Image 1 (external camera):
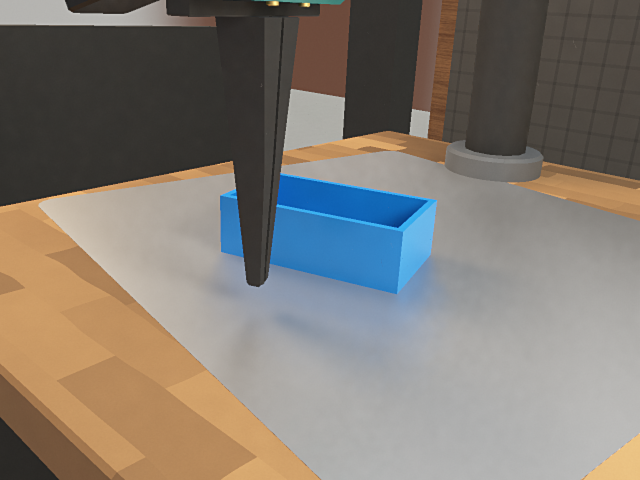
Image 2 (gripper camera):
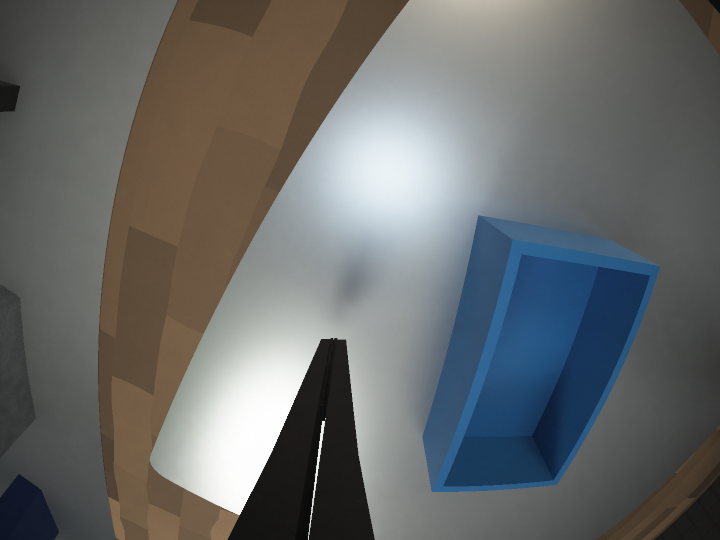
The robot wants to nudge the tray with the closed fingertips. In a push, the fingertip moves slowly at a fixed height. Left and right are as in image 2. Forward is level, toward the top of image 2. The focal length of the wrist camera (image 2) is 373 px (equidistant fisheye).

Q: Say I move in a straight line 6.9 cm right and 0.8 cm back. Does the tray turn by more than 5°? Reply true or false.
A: false

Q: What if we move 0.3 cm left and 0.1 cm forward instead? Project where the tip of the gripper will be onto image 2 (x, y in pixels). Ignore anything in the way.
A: (326, 343)

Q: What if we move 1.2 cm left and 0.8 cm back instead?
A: (304, 361)

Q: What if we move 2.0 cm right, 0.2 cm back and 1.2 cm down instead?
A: (384, 334)

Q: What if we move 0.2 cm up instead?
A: (333, 348)

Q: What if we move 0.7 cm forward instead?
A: (333, 328)
